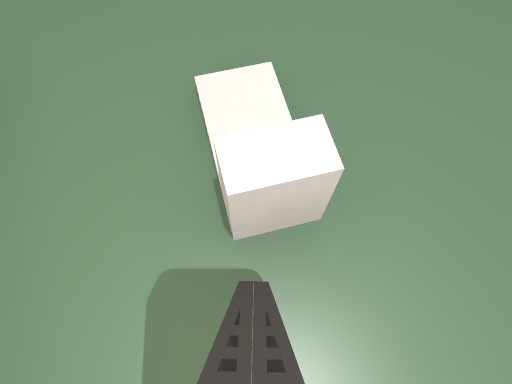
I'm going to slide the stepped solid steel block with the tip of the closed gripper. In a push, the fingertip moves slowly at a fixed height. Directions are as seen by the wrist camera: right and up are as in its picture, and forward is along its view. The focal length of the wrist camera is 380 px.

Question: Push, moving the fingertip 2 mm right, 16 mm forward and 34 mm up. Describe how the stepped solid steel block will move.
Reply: It slides along with almost no turn.

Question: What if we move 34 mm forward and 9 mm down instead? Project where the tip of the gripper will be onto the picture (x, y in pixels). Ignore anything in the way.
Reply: (254, 290)

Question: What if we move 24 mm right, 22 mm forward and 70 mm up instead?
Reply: (323, 70)

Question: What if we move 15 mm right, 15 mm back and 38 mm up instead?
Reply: (313, 153)

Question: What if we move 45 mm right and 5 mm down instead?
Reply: (411, 307)

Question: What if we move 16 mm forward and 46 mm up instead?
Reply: (253, 138)

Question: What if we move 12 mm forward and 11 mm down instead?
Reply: (253, 314)

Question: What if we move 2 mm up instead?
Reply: (253, 285)
